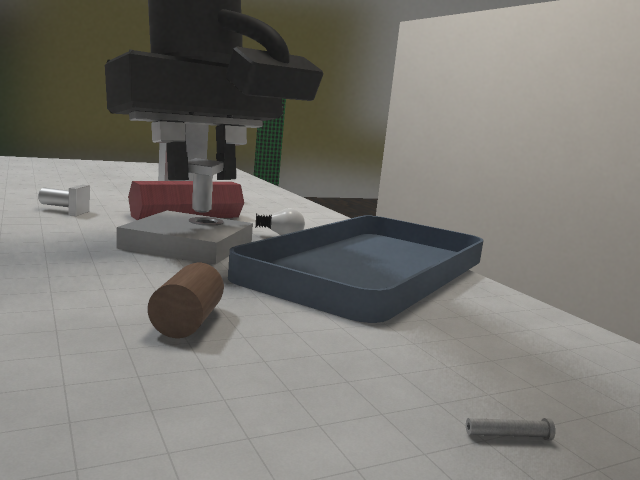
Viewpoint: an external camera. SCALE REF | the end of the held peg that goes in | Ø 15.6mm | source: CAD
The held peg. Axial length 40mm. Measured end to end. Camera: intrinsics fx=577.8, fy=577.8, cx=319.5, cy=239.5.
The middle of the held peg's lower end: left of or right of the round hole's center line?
Left
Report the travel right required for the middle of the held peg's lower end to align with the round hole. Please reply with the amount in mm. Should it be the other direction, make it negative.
4
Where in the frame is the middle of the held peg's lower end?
(201, 210)
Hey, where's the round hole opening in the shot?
(206, 220)
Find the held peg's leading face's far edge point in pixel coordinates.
(202, 208)
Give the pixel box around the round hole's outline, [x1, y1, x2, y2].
[196, 218, 216, 222]
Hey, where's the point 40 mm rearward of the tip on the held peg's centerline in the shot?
(203, 162)
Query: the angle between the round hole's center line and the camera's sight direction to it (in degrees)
78°
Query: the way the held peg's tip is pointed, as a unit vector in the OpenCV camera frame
[-0.09, 0.95, 0.30]
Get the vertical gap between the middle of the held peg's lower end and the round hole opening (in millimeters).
8 mm
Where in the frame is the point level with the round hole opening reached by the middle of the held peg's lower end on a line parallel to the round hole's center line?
(201, 220)
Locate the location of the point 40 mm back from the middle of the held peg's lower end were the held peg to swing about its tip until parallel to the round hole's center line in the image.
(204, 162)
